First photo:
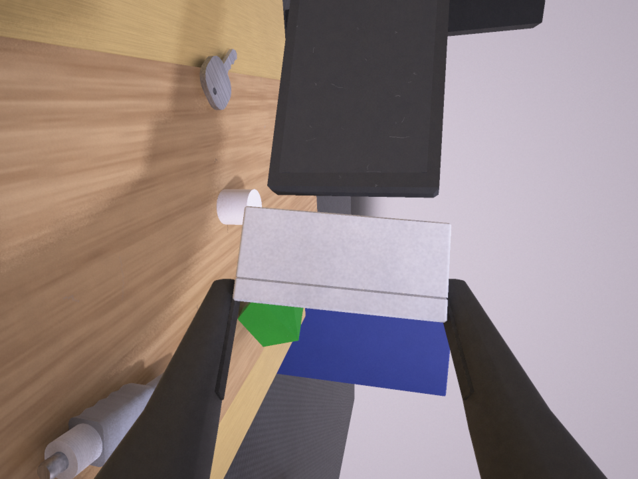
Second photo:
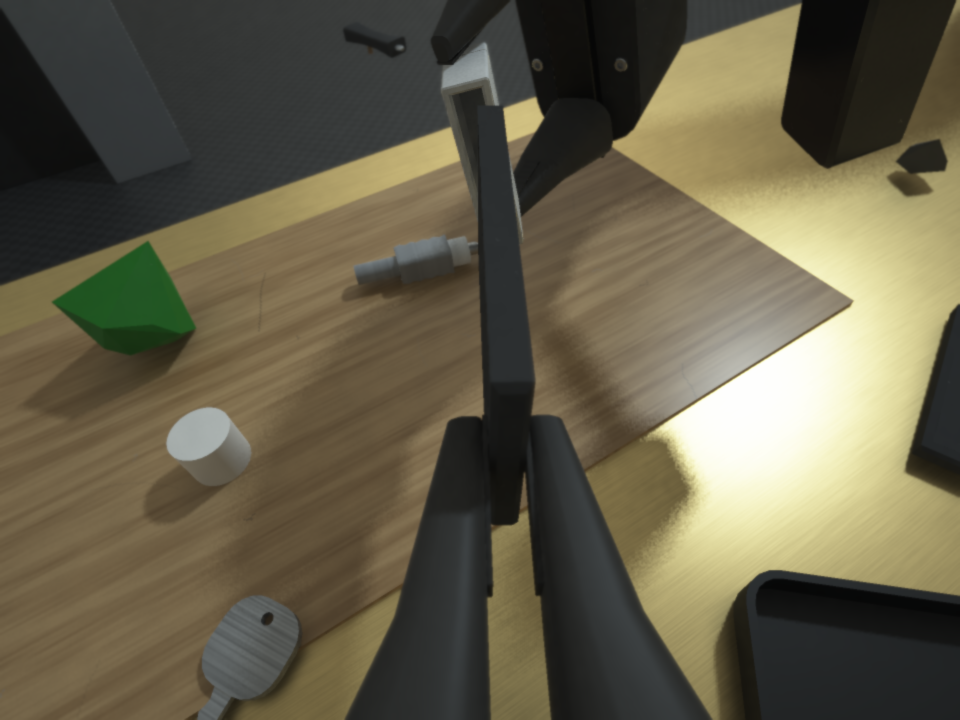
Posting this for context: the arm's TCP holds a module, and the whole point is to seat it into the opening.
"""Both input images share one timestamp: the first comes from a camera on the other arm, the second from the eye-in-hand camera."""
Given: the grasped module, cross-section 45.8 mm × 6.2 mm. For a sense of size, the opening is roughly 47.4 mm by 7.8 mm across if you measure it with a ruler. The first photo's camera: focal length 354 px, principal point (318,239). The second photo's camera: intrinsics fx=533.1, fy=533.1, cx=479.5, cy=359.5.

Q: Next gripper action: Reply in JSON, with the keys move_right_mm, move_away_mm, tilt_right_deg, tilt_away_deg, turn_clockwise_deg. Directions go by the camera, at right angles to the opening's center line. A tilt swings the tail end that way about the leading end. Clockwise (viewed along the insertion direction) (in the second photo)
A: {"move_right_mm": -0.3, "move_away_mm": 0.4, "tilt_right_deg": 0, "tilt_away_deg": 0, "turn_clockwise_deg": -13}

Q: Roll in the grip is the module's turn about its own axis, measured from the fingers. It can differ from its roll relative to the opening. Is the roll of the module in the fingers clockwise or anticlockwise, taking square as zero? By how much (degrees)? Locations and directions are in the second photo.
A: 0 degrees
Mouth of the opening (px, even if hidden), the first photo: (345,219)
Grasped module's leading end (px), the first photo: (348,194)
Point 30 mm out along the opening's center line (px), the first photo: (355,114)
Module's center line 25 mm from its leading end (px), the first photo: (356,107)
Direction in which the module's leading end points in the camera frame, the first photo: [-0.10, 0.99, -0.14]
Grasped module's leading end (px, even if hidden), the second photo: (489,187)
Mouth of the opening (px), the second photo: (487,176)
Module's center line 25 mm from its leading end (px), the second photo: (492,243)
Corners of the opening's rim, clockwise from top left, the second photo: (451,96), (481,88), (515,239), (491,244)
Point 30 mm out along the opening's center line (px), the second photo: (490,240)
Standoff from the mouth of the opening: 7 mm
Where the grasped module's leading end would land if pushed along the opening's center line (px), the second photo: (488,174)
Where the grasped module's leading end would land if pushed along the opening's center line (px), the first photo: (346,218)

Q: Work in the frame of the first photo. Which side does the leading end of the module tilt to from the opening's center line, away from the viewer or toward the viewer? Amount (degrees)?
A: 0 degrees

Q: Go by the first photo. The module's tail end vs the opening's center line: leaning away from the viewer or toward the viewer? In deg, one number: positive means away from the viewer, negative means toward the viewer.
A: 0
